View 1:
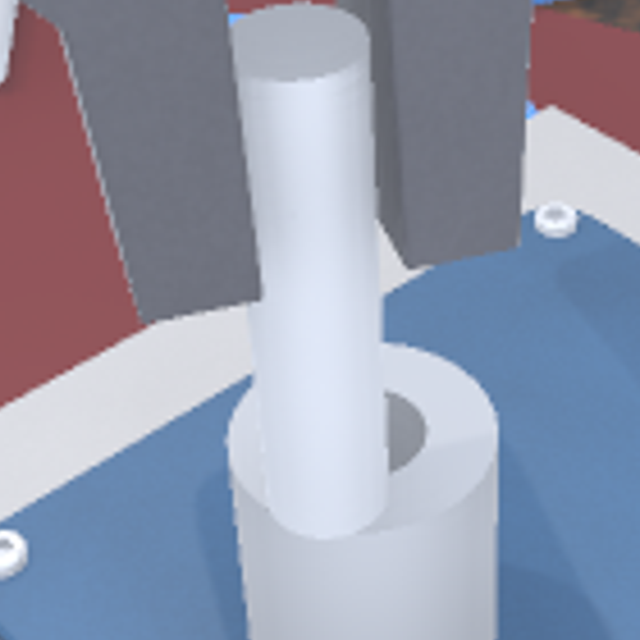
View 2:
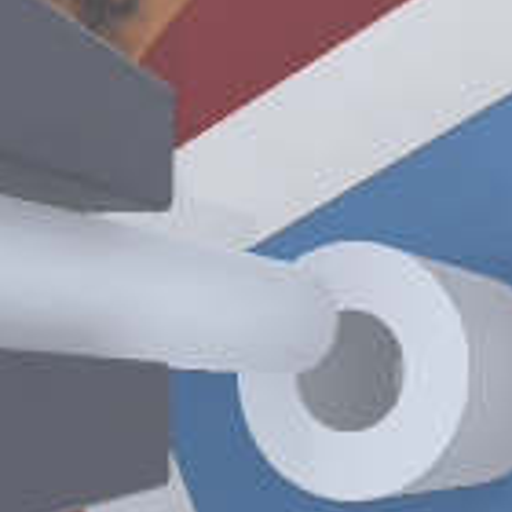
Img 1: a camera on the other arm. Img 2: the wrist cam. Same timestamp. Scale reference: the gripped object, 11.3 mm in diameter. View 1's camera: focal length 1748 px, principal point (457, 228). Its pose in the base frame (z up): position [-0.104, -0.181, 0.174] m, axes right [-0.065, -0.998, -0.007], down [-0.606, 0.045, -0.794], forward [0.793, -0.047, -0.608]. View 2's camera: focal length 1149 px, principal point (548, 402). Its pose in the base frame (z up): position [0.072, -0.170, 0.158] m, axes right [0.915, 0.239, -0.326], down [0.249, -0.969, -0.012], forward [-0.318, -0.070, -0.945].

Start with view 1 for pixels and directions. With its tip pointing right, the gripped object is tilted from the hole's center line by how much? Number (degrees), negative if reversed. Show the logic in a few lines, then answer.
Tip at (327, 492)
30 mm back along its center line: (308, 234)
If it were straight, that would be at (308, 234)
The difference has a component of 0.0 px left
At about 12.33 px/mm, that's 0.0 / 12.33 = 0.0 mm
Its back end leans asin(0.0 / 30) = 0° that way
=> 0
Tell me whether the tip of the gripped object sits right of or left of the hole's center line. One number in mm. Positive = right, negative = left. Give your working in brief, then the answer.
Tip at (327, 492), hole at (362, 432)
Gap along the axis ≈ 0.2 mm
Pushed straight in, it lands at (327, 493)
Its miss has a component of 38.8 px left
Scale that way ≈ 10.7 px/mm
Offset = 38.8 / 10.7 = 3.6 mm
=> -3.6
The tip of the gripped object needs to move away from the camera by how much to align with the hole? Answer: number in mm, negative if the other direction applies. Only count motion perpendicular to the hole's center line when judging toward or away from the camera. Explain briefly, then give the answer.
View 1: tip at (327, 492), hole at (362, 432)
View 2: tip at (288, 319), hole at (349, 370)
Let g be the gap along the axis, d the offset away from view 1's camera, and s the offset to the right in view 1
s ≈ -3.6 mm
In view 1 it looks -5.3 mm out along the axis: 0.72 g + 0.69 d + 0.01 s = -5.3
In view 2 it looks 6.4 mm out along the axis: 0.48 g - 0.87 d + 0.12 s = 6.4
Solving: g = 0.1 mm, d = -7.8 mm
=> +7.8
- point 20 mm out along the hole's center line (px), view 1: (353, 268)
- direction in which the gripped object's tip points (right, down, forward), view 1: [0.01, 0.79, 0.61]
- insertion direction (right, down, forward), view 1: [0.01, 0.79, 0.61]
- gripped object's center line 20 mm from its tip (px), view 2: (161, 300)
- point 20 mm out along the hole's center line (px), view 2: (230, 361)
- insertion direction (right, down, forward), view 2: [0.33, 0.01, 0.95]
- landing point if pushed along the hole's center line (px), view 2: (289, 319)
